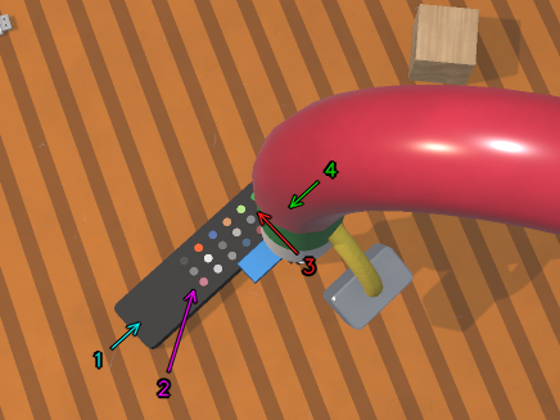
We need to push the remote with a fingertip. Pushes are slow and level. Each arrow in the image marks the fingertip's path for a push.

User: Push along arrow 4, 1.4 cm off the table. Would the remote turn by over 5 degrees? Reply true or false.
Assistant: false
